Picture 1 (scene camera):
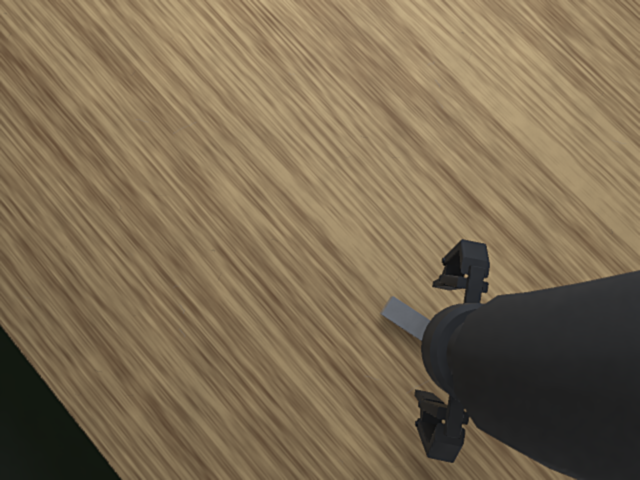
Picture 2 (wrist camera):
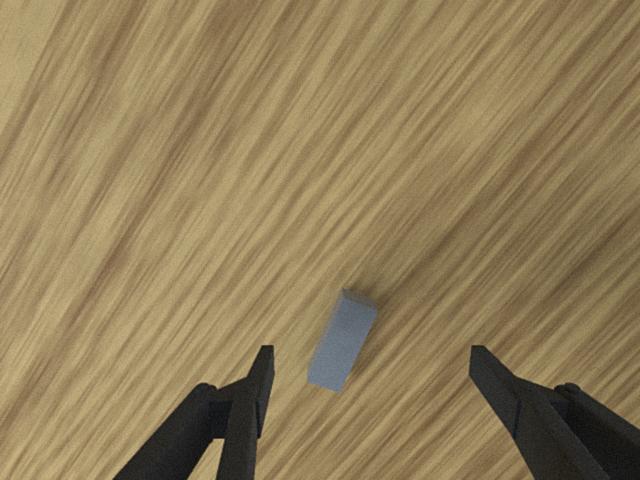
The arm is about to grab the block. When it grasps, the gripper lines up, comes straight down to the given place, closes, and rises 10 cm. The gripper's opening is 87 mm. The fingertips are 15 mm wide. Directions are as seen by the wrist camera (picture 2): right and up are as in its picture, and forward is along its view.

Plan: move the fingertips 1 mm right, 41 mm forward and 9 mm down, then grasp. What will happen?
It's held firmly, and lifts cleanly.

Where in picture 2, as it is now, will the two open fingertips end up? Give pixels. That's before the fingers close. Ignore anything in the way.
[285, 351] and [439, 351]

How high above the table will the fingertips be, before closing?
11 mm
